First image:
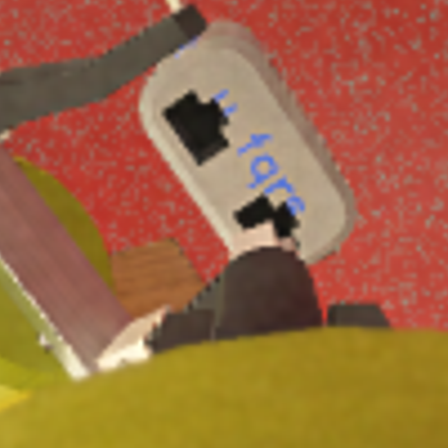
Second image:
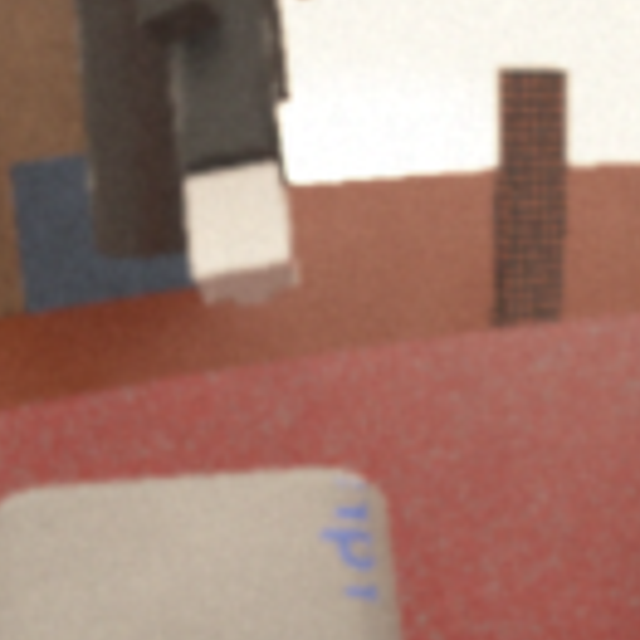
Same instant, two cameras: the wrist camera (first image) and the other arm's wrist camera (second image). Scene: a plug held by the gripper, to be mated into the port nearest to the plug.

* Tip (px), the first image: [263, 262]
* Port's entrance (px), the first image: [266, 230]
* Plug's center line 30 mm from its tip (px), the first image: [271, 327]
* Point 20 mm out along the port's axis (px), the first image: [271, 261]
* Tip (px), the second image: [246, 282]
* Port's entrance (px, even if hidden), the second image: [288, 489]
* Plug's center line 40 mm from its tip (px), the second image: [220, 43]
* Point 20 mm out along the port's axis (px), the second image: [271, 333]
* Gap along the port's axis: 27.2 mm
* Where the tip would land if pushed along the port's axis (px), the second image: [267, 490]
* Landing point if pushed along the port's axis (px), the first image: [258, 220]

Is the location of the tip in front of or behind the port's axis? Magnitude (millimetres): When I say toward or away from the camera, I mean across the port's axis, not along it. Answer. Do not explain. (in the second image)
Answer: In front, 0.4 mm

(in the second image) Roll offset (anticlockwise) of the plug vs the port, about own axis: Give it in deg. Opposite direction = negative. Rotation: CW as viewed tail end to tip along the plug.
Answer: -14

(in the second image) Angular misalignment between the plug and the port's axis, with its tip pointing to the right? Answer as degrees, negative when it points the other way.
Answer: 0

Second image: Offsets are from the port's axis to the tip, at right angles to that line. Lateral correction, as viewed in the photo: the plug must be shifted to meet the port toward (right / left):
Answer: Right
